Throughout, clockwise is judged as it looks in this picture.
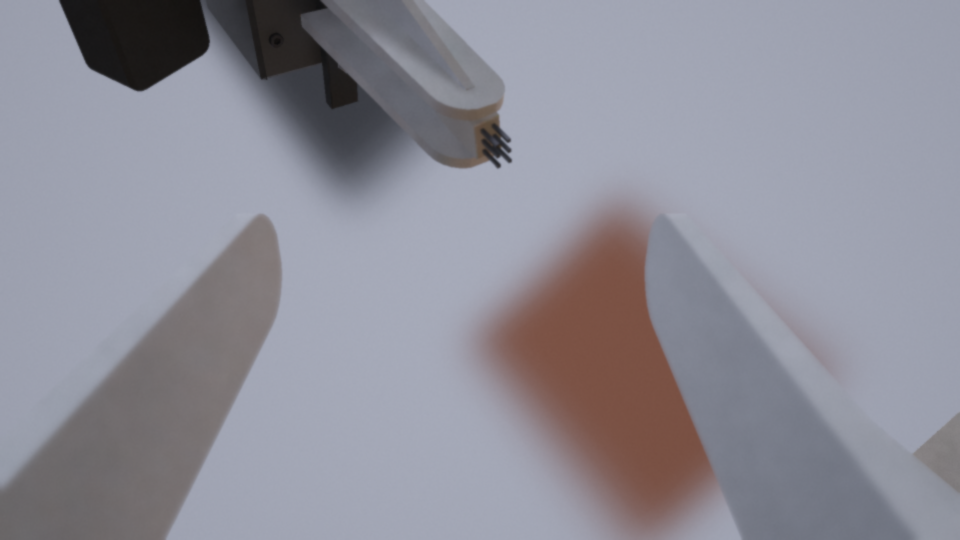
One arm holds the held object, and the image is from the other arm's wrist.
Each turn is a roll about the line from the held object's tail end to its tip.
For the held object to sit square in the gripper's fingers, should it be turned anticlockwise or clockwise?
Clockwise

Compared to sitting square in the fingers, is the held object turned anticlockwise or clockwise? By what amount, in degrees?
9° anticlockwise

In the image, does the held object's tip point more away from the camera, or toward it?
Toward
